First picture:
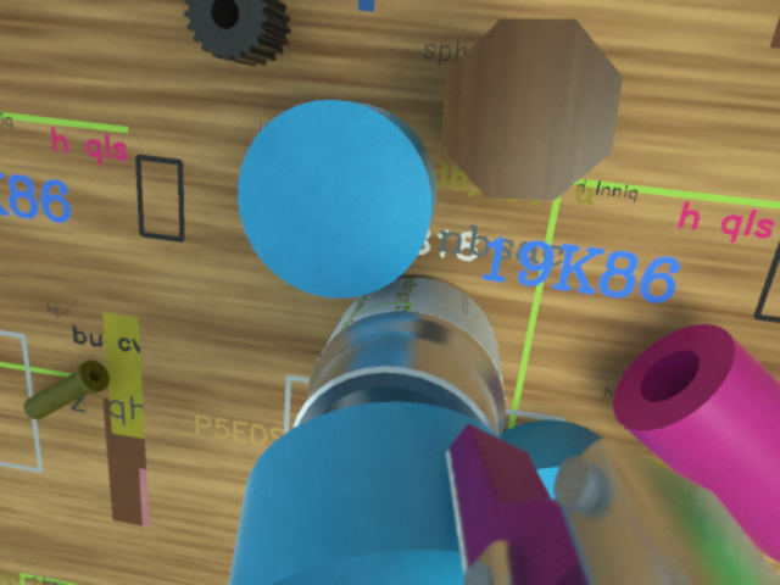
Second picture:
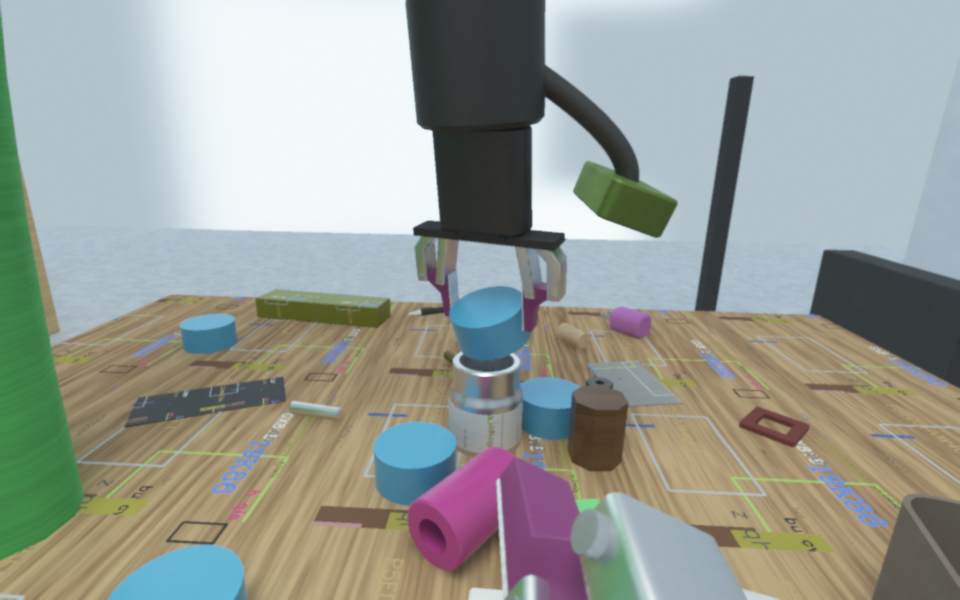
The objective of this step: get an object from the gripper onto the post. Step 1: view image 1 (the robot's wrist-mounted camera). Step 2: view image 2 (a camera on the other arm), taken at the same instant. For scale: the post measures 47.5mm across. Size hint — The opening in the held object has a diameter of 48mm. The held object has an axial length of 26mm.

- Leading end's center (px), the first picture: (384, 498)
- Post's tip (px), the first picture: (392, 465)
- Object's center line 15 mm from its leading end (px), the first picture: (390, 577)
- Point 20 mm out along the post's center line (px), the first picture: (379, 531)
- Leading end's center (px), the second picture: (494, 337)
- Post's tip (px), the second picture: (486, 360)
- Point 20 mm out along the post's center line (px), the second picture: (487, 333)
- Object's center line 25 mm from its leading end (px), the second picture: (486, 306)
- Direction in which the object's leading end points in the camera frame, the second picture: [0.24, 0.85, 0.47]
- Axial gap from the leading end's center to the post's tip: 17 mm
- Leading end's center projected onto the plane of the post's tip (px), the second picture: (494, 360)
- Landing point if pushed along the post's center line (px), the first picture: (395, 446)

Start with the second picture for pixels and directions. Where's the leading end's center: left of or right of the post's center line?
Right

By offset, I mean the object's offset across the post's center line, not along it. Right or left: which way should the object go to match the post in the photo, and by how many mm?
Left, 5 mm

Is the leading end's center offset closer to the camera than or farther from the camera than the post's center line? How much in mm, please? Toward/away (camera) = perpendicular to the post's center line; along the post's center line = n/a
0 mm

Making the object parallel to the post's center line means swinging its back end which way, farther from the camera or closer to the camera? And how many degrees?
Farther, 13 degrees

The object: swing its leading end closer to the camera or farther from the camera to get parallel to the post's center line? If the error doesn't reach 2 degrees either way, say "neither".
Closer

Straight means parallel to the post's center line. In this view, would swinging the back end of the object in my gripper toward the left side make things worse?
Yes

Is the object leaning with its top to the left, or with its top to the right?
Top to the left

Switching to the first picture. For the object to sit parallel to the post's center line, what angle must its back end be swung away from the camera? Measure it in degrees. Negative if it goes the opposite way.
-13
